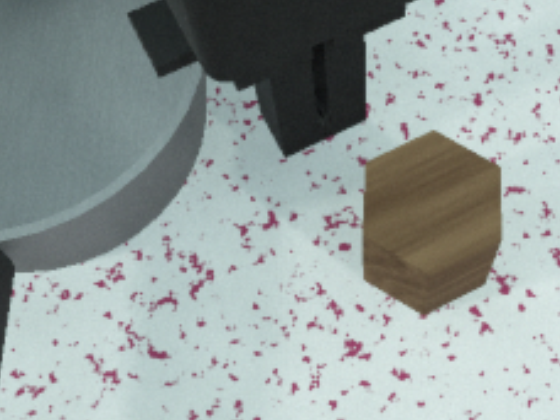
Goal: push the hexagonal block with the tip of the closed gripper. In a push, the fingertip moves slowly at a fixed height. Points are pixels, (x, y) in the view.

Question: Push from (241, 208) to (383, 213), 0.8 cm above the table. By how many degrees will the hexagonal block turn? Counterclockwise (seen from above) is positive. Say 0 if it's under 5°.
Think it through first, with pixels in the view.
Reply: In the view, it goes mostly right.
The center of mass is at (428, 226). Projected to the push's height, it's at (426, 240).
The push's line passes above the center of mass.
Pushing right, above the center of mass, turns it clockwise.
Answer: -28
